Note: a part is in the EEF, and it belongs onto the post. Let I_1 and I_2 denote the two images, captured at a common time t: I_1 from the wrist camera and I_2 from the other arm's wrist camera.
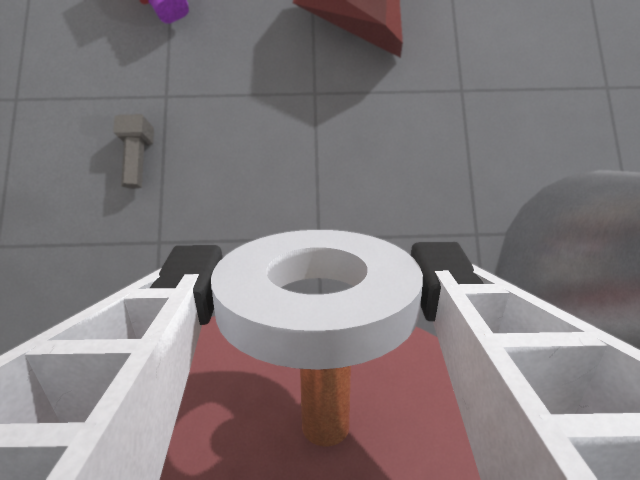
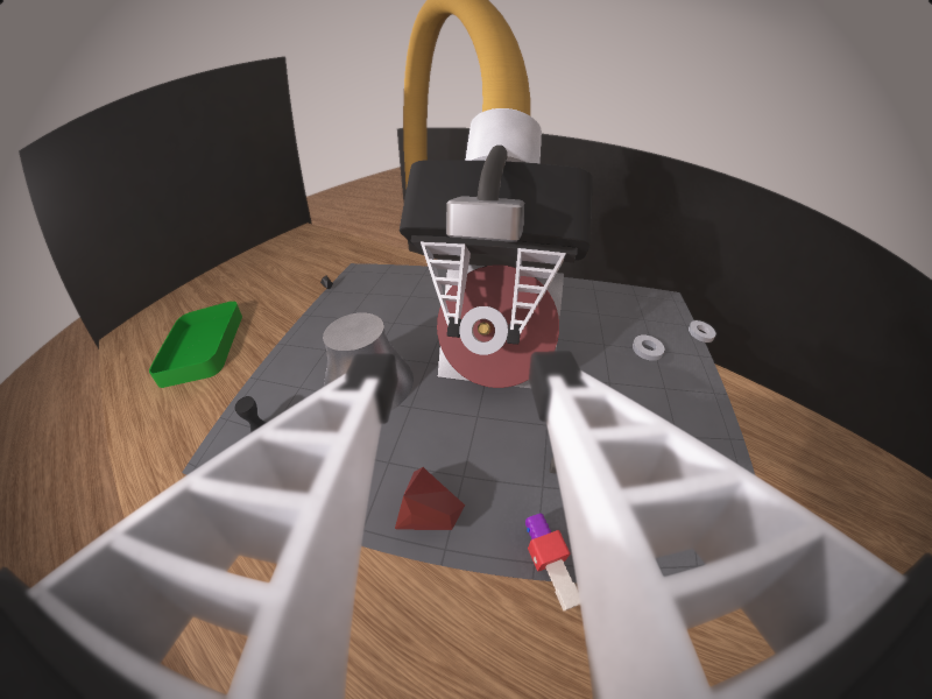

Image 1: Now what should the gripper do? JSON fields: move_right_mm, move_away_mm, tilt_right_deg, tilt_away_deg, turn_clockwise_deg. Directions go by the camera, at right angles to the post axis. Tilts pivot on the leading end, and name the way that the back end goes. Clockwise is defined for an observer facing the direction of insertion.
{"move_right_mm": 1.4, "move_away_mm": -0.9, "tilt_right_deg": 0, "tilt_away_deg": 0, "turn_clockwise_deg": 0}
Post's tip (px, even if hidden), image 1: (325, 317)
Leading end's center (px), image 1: (317, 301)
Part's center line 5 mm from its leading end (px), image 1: (317, 277)
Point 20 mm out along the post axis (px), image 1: (324, 215)
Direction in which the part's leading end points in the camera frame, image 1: [0.01, 0.92, 0.40]
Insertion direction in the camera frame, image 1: [0.01, 0.92, 0.40]
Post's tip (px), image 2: (483, 328)
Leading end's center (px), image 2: (484, 330)
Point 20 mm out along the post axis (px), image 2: (479, 329)
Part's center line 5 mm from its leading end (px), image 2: (483, 330)
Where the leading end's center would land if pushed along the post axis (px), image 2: (485, 330)
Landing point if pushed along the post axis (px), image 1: (317, 314)
